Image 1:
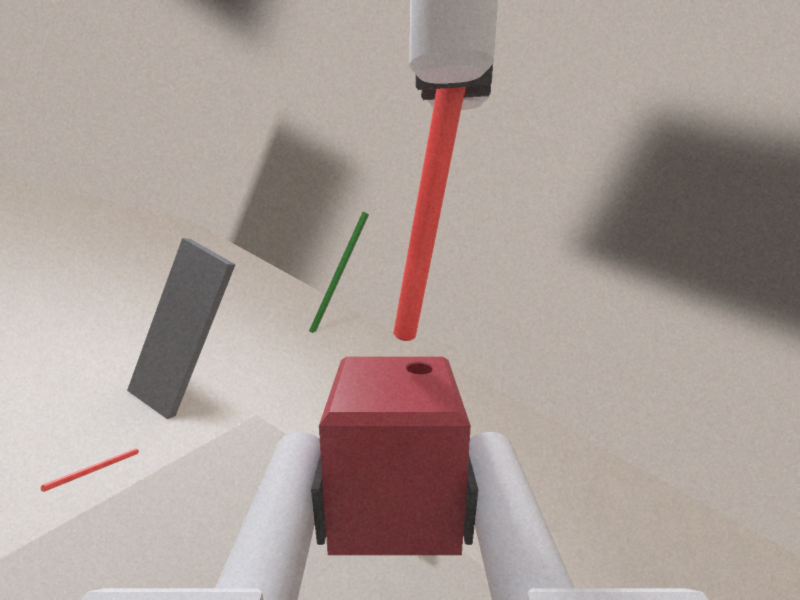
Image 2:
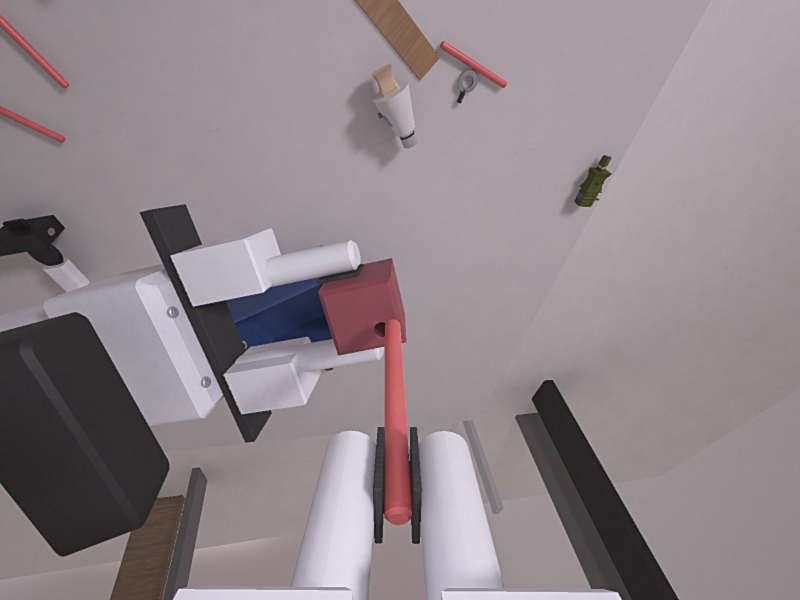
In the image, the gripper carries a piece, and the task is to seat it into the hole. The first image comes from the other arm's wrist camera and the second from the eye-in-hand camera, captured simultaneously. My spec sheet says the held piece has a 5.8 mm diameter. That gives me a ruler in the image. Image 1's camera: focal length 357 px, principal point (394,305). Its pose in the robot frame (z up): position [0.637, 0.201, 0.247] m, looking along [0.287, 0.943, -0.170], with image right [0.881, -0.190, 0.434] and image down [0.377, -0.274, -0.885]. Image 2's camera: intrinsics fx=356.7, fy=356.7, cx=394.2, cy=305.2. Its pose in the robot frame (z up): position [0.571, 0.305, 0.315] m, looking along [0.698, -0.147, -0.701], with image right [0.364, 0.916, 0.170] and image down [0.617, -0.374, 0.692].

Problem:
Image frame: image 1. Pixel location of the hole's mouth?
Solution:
(419,367)

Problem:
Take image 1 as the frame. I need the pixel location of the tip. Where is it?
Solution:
(403,337)

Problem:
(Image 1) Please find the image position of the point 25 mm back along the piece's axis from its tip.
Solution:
(422,237)

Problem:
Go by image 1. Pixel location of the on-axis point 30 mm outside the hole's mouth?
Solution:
(422,240)

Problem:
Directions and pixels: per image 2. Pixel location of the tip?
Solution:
(392,324)

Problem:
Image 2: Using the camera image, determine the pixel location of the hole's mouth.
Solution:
(381,330)

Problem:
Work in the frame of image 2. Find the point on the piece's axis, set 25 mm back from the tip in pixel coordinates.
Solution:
(393,368)

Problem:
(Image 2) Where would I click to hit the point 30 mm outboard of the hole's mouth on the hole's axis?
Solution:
(377,369)

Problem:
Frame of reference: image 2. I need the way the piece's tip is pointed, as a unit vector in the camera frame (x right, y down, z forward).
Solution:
[-0.02, -0.50, 0.87]

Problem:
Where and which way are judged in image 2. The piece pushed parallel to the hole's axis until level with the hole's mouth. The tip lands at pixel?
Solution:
(392,319)

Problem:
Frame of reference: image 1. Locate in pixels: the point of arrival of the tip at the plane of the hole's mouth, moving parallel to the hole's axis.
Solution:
(403,358)

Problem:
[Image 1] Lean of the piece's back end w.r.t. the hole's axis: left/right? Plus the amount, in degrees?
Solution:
10° right

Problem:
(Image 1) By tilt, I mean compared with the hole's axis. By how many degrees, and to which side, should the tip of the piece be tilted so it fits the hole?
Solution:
10° to the right

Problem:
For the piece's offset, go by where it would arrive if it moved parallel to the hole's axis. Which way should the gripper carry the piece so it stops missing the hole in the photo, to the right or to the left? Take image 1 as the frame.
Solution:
It should carry it to the right.

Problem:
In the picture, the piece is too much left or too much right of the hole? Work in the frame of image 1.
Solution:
Too much left

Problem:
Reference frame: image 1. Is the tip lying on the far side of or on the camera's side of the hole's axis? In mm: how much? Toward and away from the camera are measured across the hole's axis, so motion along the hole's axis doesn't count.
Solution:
5.0 mm to the far side

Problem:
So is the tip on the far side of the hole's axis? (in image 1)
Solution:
yes
